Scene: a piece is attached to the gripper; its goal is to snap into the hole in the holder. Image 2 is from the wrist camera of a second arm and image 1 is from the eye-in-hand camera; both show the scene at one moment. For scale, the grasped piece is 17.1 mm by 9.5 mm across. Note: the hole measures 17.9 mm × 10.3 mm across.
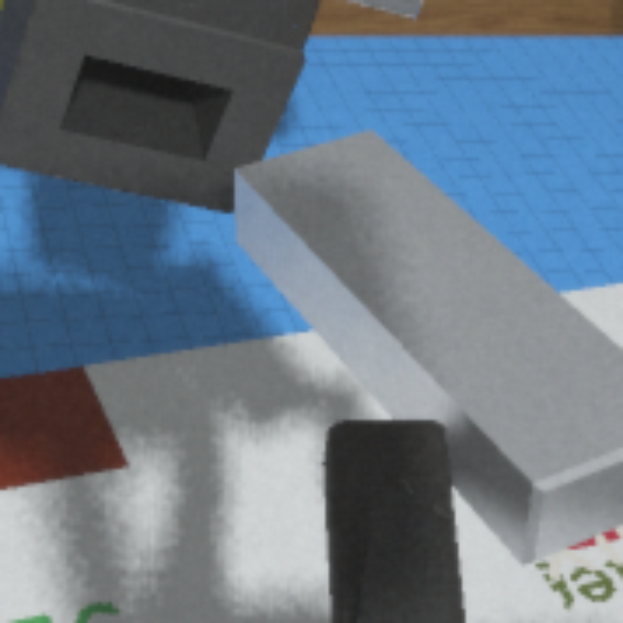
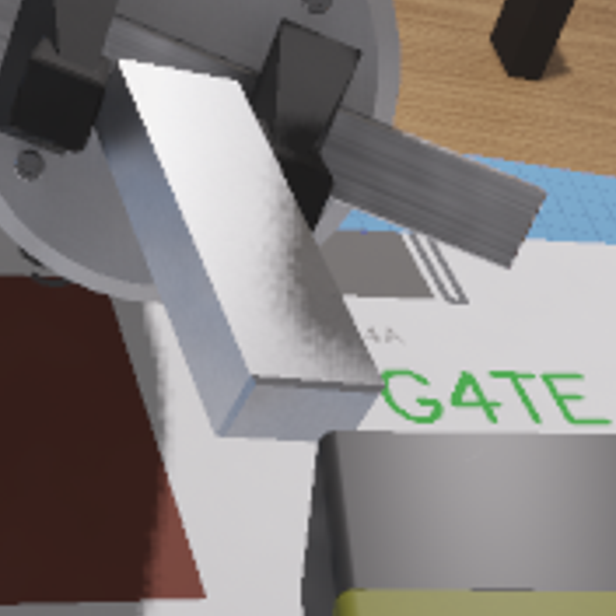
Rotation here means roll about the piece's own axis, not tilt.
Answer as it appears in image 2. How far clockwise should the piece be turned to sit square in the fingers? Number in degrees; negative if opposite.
-2
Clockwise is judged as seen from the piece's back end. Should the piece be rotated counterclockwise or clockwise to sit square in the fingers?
Clockwise
